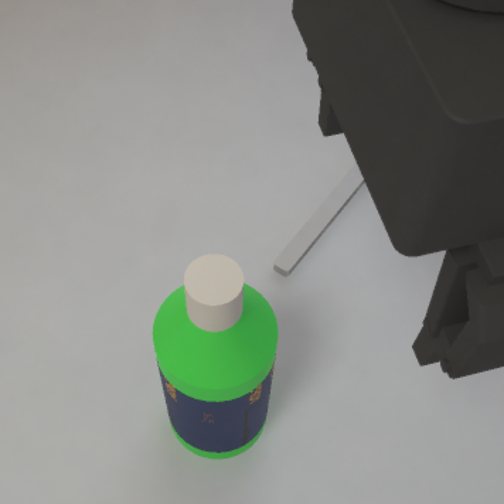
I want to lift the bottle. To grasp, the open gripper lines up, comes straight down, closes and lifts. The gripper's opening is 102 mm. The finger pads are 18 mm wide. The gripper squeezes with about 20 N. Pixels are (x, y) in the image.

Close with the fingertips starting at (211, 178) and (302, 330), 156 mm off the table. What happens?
The fingers miss it, and close on air.
